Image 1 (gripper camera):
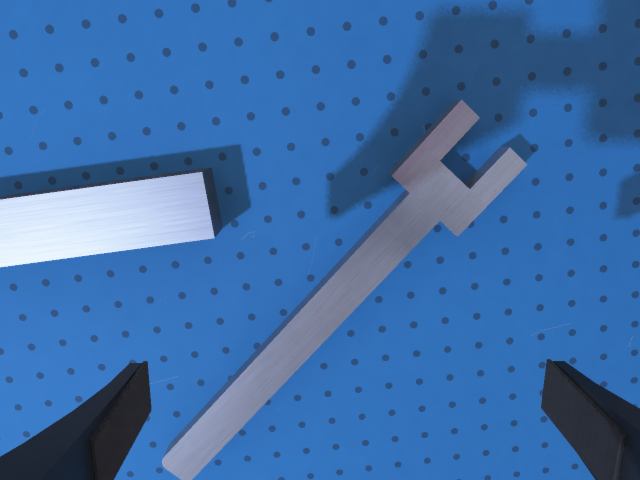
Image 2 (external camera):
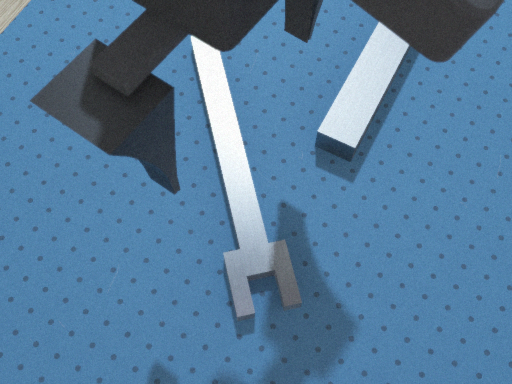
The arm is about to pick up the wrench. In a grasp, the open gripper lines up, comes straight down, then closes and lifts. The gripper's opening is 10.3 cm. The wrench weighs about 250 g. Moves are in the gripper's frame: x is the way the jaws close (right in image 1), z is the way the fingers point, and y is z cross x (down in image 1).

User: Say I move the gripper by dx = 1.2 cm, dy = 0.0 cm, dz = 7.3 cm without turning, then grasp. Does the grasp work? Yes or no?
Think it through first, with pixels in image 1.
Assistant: Open fingertips: (235, 290) and (489, 290)
Their height above the table: 0.3 cm
Way in: clear.
The fingers overlap it by 0.7 cm from their tips.
Width at the pads: 3.1 cm
Once gripped, the pads press on it head-on.
Weight: about 250 g
Center of mass: (335, 296), 0.2 cm horizontally from the middle of where it's gripped
The pads can hold that.
Answer: Yes

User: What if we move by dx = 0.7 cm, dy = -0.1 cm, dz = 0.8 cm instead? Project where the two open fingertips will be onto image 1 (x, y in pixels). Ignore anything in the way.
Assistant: (186, 367) and (556, 366)

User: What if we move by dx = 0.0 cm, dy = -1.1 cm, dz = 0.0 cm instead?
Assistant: (146, 348) and (547, 346)

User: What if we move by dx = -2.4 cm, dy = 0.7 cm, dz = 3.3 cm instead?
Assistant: (109, 353) and (423, 351)

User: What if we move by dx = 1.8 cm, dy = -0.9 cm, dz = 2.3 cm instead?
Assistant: (231, 317) and (570, 316)
